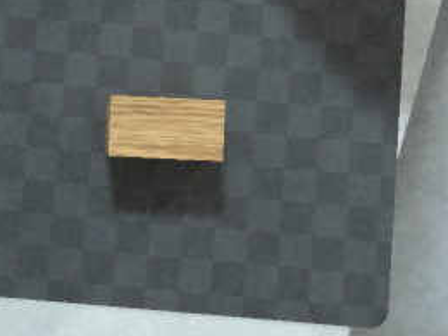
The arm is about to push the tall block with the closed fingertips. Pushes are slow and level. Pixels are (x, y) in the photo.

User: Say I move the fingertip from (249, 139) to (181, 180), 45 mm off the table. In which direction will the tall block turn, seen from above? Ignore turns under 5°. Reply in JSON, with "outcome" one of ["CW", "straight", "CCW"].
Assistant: {"outcome": "CW"}
